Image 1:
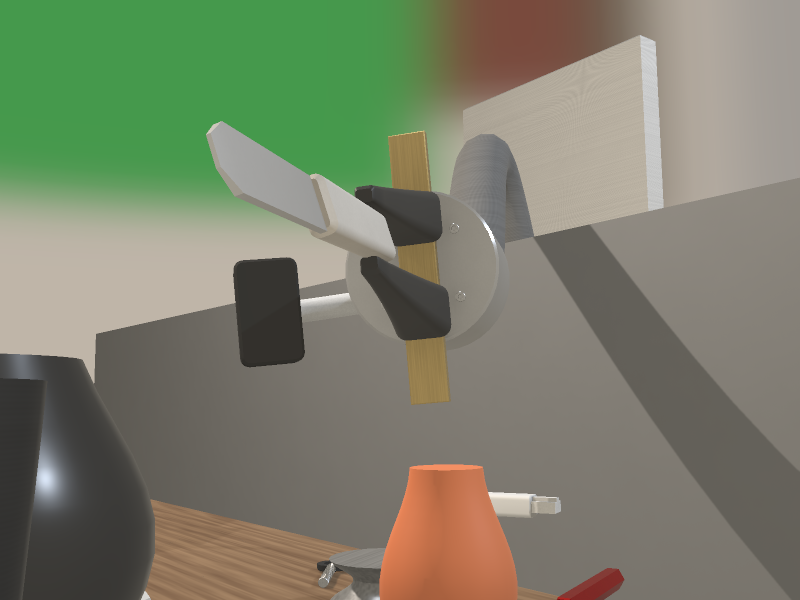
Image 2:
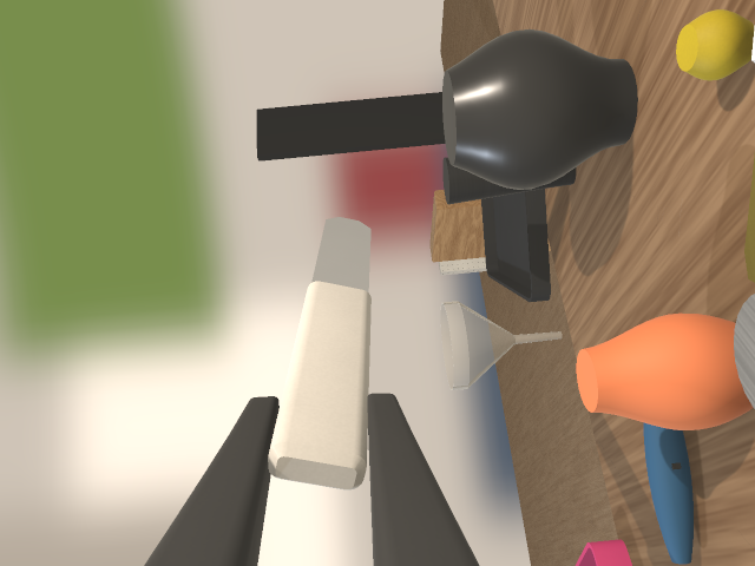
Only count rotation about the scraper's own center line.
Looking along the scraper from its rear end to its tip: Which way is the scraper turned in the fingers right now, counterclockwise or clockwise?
Clockwise
